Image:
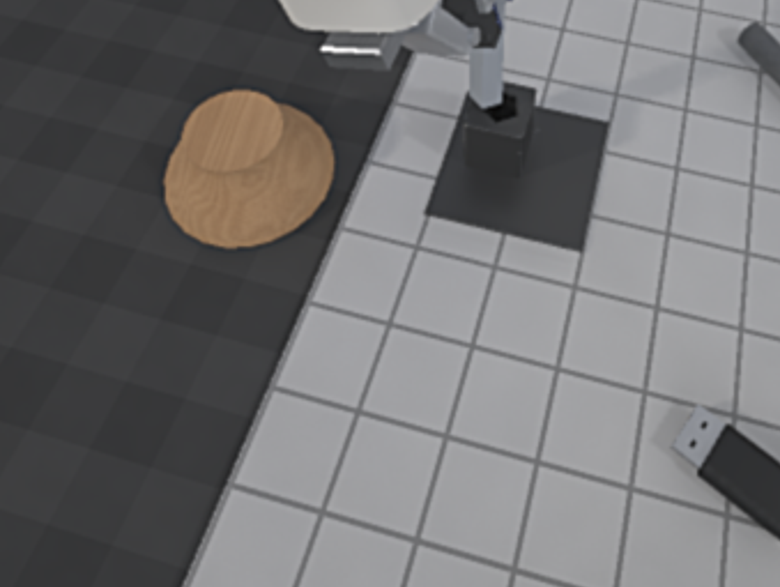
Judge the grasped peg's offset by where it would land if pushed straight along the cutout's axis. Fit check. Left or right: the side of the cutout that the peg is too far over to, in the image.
Left

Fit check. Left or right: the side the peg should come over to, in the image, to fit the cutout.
Right

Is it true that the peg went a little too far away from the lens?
Yes

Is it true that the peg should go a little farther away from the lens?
No
